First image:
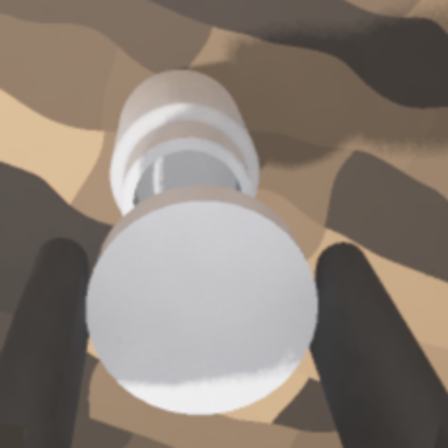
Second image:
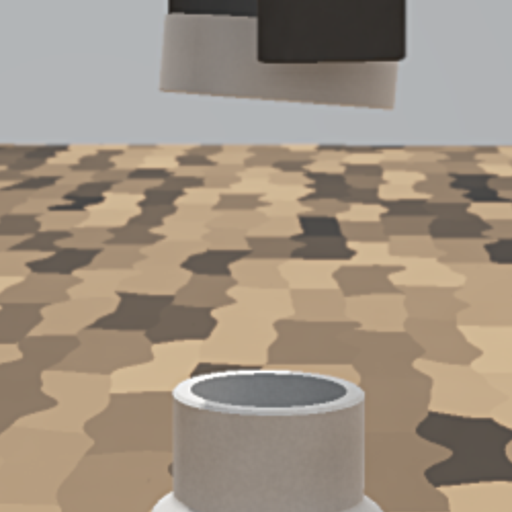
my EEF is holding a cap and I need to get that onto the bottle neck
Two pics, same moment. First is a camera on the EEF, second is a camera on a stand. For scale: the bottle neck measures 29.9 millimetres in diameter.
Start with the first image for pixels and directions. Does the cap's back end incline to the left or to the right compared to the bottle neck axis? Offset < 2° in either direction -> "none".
none
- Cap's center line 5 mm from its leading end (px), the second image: (278, 67)
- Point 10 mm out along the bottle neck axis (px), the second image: (268, 326)
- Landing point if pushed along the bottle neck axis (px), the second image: (274, 389)
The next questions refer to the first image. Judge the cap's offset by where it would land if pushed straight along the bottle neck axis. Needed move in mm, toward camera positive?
-1 mm
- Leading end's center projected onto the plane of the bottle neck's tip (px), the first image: (190, 199)
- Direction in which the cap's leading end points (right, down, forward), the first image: [0.03, -0.11, 0.99]
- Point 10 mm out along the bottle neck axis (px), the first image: (189, 219)
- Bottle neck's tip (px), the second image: (268, 389)
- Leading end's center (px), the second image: (275, 100)
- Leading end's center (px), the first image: (200, 287)
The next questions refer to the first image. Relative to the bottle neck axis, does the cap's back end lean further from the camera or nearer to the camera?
Nearer
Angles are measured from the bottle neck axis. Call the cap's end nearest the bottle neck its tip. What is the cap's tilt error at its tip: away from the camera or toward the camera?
The tip is off by 6° away from the camera.
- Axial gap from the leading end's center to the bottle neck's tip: 45 mm
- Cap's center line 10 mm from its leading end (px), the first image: (201, 309)
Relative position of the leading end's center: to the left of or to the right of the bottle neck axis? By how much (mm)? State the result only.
Right, 1 mm
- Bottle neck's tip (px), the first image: (187, 203)
